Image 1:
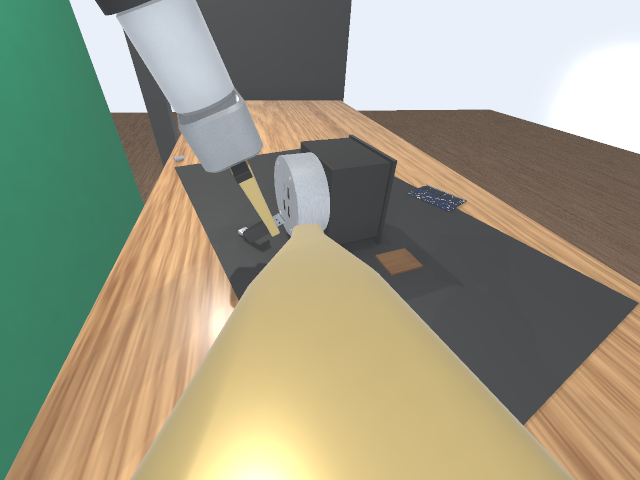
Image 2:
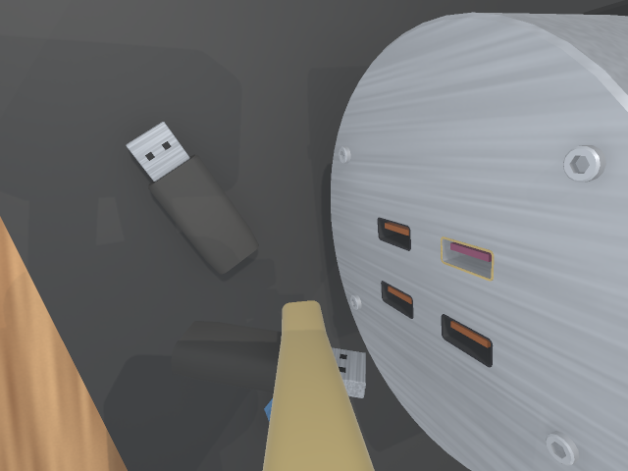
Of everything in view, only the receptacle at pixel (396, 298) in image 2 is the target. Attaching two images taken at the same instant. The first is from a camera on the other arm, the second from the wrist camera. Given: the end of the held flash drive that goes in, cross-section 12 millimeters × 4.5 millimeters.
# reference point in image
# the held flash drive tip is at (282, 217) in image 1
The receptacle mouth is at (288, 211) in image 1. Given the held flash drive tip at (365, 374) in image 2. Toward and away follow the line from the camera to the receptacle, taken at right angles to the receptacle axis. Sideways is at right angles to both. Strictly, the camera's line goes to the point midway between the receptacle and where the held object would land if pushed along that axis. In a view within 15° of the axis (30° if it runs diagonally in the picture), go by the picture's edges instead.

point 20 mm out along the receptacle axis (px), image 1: (271, 214)
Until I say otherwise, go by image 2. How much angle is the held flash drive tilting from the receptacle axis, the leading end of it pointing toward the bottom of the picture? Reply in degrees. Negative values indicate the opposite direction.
26
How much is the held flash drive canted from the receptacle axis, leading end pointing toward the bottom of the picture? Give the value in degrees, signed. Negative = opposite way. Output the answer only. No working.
26
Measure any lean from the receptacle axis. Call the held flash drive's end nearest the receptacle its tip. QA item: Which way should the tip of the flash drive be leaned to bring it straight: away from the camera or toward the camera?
The tip should be leaned 20° away from the camera.
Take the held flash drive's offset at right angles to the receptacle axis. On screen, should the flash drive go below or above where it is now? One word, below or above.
above
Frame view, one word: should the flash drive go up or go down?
up
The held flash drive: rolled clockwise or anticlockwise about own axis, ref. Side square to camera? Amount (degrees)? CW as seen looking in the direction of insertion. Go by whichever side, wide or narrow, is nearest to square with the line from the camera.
clockwise, 36°
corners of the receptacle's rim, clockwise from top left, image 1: (288, 205), (289, 208), (289, 217), (288, 215)
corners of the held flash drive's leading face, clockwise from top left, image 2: (366, 352), (366, 382), (363, 399), (364, 367)
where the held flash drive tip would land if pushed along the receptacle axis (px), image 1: (293, 215)
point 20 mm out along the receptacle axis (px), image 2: (324, 320)
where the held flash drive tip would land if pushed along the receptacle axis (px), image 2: (407, 359)
